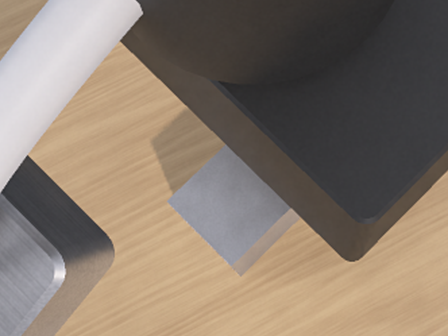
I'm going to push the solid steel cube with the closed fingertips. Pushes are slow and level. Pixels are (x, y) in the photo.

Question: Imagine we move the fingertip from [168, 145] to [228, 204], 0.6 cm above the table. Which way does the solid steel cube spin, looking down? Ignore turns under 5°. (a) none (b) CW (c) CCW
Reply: a
